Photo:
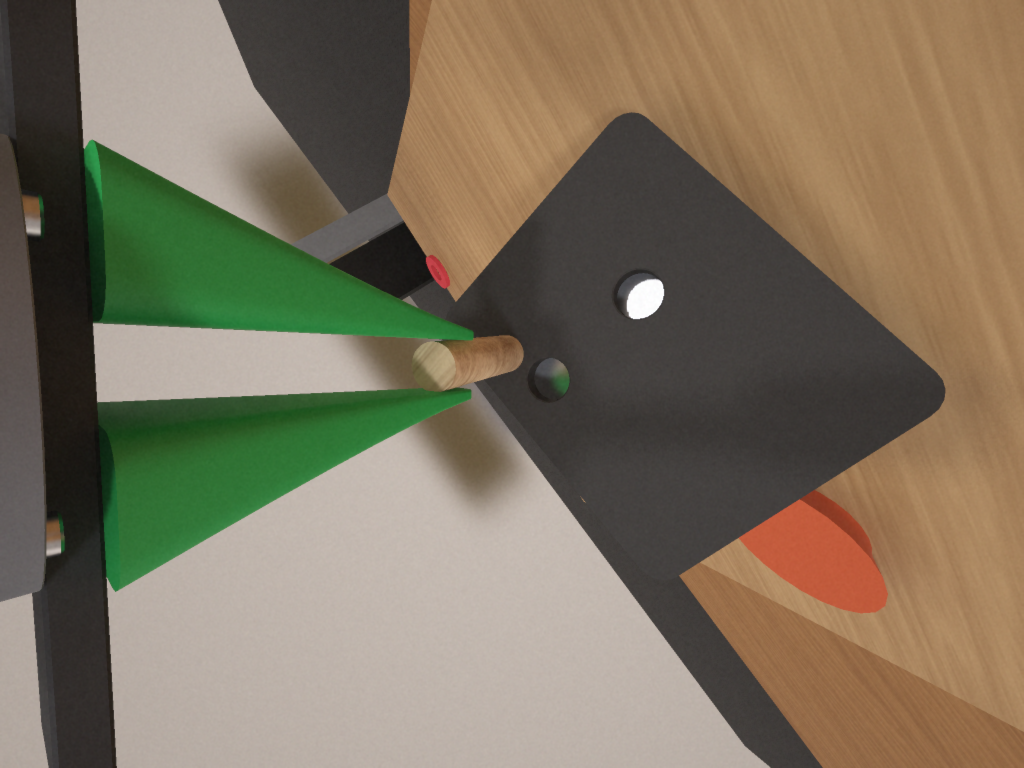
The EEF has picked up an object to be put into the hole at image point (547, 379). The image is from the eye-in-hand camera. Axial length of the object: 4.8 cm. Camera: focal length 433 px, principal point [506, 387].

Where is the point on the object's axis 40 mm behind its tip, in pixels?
[449, 364]
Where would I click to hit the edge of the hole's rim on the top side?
[546, 357]
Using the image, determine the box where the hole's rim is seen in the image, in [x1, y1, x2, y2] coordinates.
[527, 357, 569, 401]
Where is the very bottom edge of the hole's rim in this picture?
[549, 401]
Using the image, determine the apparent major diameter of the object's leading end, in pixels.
37 px
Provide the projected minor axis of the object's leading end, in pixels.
33 px
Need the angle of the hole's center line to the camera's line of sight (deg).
19°
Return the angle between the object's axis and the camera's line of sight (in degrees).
23°
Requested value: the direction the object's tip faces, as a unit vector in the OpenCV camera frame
[0.38, -0.14, 0.91]
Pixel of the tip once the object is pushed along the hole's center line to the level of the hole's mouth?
[507, 353]
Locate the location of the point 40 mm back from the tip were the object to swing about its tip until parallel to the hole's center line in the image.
[446, 353]
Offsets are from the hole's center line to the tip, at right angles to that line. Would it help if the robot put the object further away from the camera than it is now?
No
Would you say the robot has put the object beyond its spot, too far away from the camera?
Yes
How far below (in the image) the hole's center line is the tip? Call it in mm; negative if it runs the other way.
-10.1
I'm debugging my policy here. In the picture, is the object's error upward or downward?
Upward
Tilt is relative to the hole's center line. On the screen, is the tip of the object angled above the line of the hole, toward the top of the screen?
Yes
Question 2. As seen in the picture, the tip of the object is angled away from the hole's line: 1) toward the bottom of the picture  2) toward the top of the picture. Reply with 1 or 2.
2
